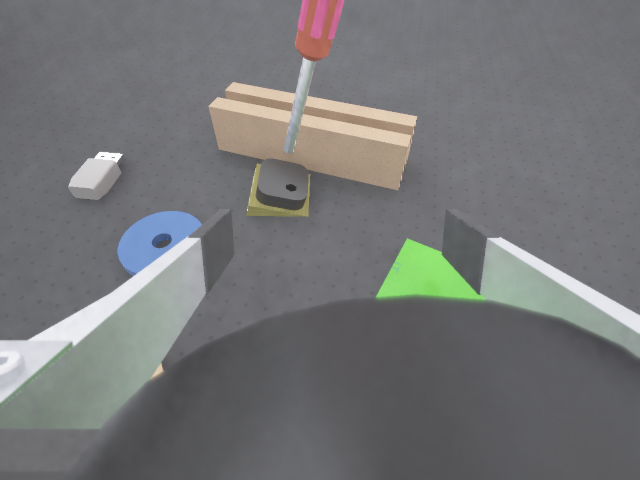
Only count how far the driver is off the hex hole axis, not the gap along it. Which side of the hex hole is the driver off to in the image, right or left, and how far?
Left, 6 mm

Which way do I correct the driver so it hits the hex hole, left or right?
right

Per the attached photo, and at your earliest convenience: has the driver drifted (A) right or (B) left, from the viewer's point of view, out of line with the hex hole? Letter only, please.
B

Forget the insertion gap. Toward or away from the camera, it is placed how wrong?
Too far away from the camera

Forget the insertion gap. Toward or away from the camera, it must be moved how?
Toward the camera

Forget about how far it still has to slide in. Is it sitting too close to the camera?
No
